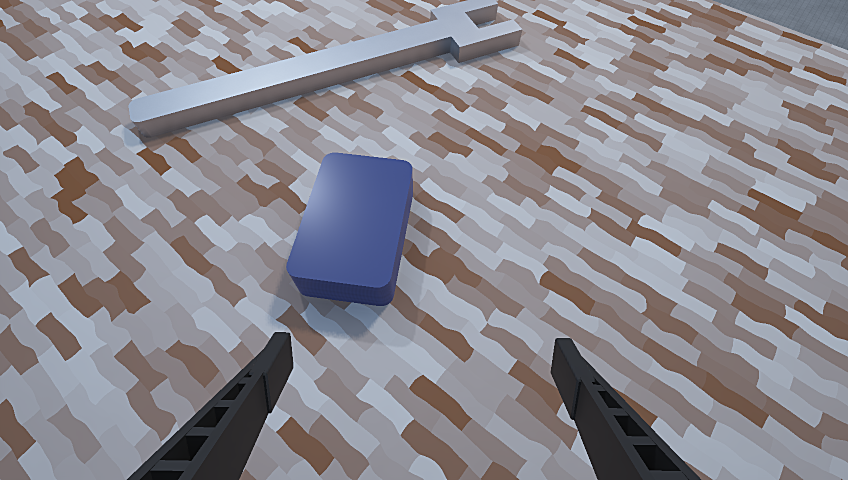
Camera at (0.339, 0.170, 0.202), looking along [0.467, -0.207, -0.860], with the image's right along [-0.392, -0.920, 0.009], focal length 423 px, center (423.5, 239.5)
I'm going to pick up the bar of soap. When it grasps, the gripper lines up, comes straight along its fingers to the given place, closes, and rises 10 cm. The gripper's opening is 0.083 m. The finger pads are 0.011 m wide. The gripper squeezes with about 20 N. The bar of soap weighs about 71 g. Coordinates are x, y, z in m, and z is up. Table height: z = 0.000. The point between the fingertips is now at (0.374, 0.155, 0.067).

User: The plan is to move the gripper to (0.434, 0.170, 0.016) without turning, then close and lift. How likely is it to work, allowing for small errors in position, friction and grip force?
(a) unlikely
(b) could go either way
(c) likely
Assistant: b

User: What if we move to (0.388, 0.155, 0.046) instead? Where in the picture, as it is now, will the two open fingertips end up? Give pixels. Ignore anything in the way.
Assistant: (297, 331) and (517, 335)

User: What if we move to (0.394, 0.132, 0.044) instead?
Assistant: (350, 299) and (558, 303)
